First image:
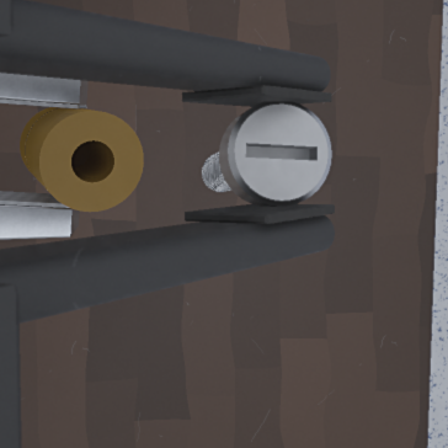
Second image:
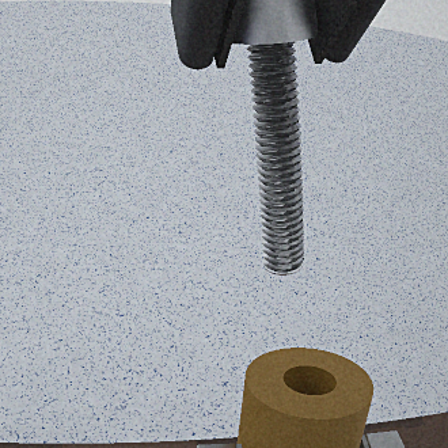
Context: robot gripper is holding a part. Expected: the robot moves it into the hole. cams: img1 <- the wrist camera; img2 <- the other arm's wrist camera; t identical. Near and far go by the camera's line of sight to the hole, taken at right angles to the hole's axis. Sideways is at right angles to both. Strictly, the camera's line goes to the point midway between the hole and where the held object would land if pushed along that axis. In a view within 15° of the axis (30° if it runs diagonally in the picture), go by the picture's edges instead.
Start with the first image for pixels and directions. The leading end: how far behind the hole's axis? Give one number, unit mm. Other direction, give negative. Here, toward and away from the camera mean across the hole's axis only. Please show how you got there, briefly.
The first image: leading end at (220, 173), hole at (93, 161)
The second image: leading end at (283, 264), hole at (309, 379)
Let g be the gap along the axis, d the offset away from the first image's camera, and s the offset downward in the first image
s ≈ -7.3 mm
In the first image it looks 23.2 mm out along the axis: 0.19 g + 0.97 d + 0.12 s = 23.2
In the second image it looks 20.5 mm out along the axis: 0.85 g + 0.53 d + 0.02 s = 20.5
Solving: g = 10.0 mm, d = 22.9 mm
Final answer: 22.9
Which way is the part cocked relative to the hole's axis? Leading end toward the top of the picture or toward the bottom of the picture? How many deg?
down, 5 degrees
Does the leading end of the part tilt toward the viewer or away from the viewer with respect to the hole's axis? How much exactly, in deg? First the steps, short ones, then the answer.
Leading end at (220, 173)
50 mm back along its center line: (281, 152)
If it were straight, that would be at (334, 209)
The difference has a component of 65.7 px toward the viewer
At about 6.24 px/mm, that's 65.7 / 6.24 = 10.5 mm
Its rear end leans asin(10.5 / 50) = 12° that way, so its leading end points away from the viewer
Final answer: away, 12 degrees
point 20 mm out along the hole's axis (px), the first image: (112, 171)
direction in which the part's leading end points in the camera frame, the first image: [-0.29, 0.10, 0.95]
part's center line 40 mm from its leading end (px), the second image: (271, 50)
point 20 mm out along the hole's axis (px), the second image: (327, 261)
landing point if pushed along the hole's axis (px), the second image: (278, 313)
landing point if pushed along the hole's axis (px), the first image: (204, 168)
